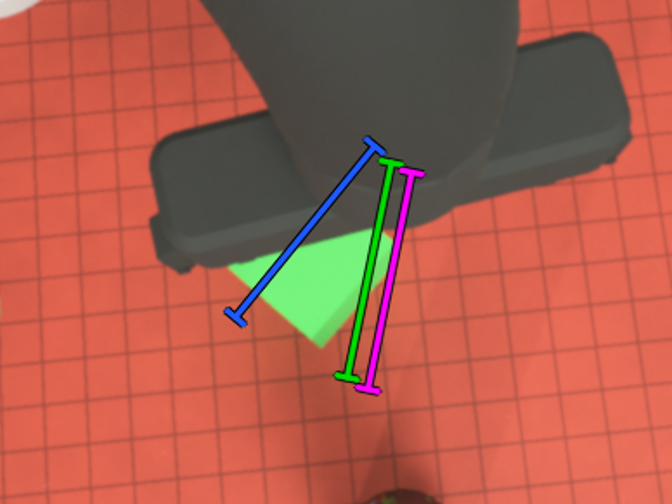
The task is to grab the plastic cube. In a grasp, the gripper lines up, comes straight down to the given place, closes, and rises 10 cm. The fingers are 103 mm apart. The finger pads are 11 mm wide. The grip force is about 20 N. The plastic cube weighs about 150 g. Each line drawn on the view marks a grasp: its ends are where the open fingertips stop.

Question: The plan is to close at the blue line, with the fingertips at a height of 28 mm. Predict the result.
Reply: It's held firmly, and lifts cleanly.
